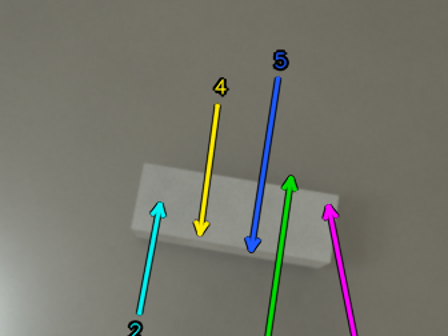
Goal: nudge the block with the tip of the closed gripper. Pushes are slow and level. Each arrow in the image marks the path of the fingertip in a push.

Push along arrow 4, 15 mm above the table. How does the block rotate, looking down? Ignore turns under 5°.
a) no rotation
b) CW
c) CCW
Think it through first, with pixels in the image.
The push goes from (217, 105) to (199, 233).
In the image, it goes mostly down.
The center of mass is at (233, 217).
The push's line passes left of the center of mass.
Pushing down, left of the center of mass, turns it counterclockwise.
Answer: c
